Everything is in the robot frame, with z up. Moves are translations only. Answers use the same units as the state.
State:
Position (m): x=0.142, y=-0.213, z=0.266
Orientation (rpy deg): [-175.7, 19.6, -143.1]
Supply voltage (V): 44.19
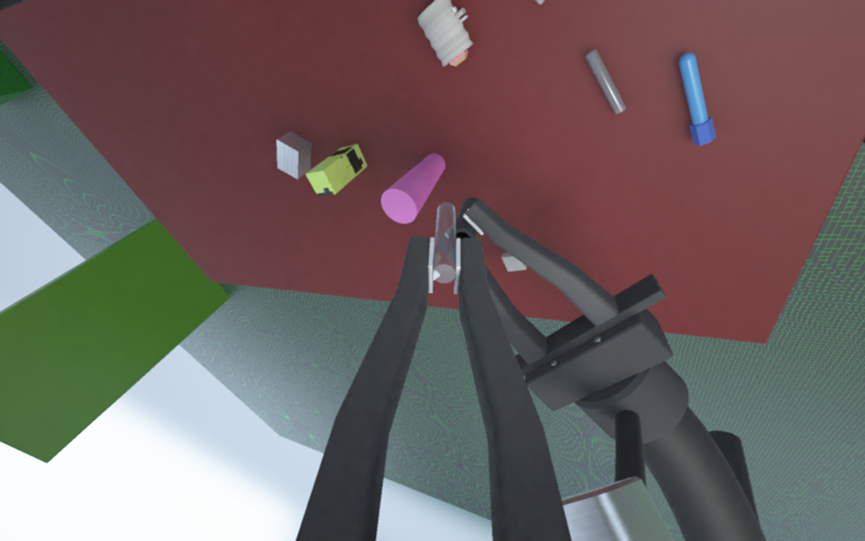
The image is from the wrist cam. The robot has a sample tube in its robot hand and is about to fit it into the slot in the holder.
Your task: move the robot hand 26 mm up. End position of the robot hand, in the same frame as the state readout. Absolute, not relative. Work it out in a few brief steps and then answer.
Now at x=0.142, y=-0.213, z=0.266
Move by x=0.000, y=0.000, z=0.026
x: 0.142 + 0.000 = 0.142
y: -0.213 + 0.000 = -0.213
z: 0.266 + 0.026 = 0.292
So: x=0.142, y=-0.213, z=0.292
